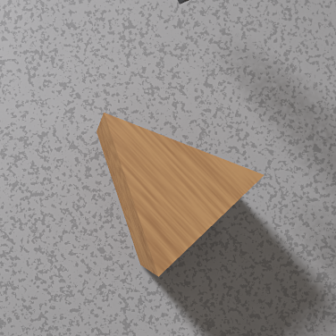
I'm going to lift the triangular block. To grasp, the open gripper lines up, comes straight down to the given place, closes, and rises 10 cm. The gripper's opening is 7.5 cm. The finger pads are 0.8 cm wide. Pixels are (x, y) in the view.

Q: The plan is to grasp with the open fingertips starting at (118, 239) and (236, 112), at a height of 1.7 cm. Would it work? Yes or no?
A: Yes
